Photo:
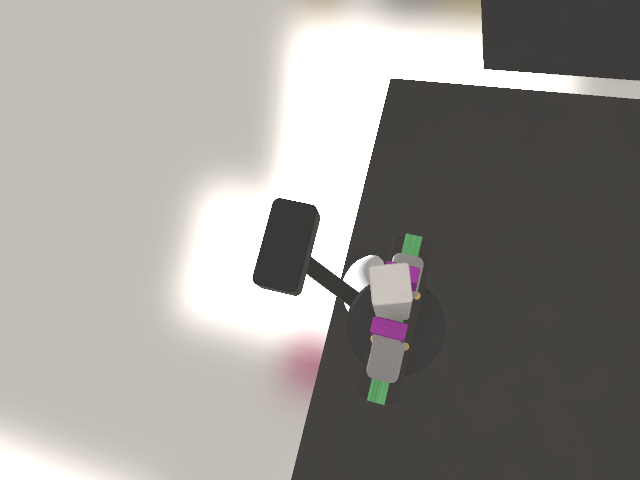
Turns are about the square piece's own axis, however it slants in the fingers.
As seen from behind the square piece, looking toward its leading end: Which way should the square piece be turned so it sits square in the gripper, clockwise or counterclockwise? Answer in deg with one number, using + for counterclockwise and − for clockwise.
+19
